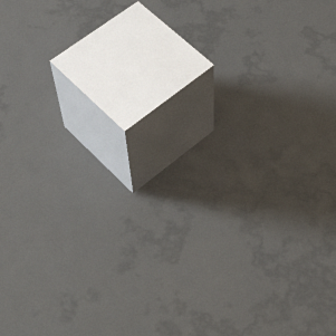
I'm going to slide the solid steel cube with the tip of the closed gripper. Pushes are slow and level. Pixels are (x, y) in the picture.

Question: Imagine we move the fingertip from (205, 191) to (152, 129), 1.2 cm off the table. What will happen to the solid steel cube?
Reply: It slides along with almost no turn.
